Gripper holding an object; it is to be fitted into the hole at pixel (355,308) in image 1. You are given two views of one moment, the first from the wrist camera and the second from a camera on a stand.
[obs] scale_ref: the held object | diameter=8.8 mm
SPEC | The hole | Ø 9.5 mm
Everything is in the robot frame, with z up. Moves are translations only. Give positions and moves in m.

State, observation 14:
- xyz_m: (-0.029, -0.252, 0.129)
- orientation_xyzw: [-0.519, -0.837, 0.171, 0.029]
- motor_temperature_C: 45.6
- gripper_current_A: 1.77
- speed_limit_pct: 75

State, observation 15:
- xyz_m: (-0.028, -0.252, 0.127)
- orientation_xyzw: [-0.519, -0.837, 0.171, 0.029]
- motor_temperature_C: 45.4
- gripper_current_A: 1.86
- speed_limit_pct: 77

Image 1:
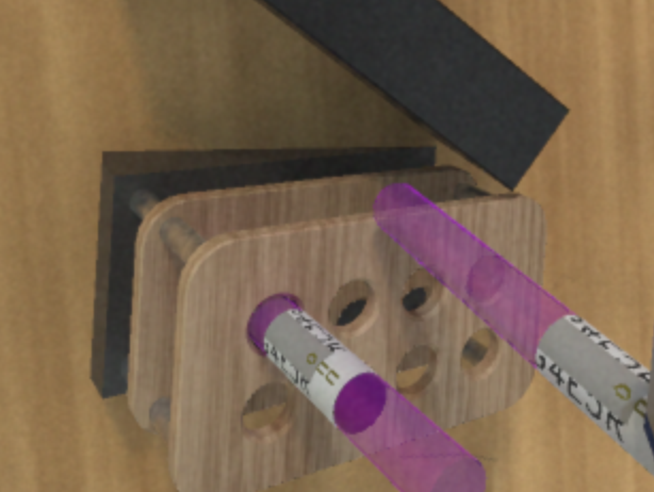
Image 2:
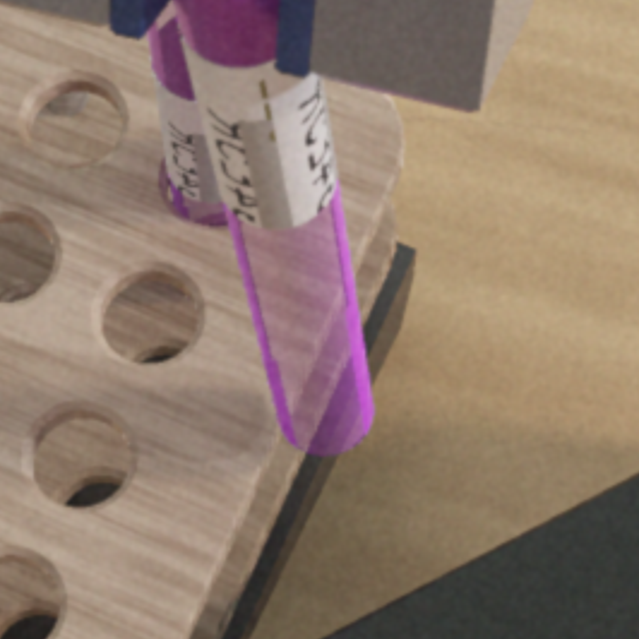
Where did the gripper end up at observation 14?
(-0.029, -0.252, 0.129)

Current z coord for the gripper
0.127 m
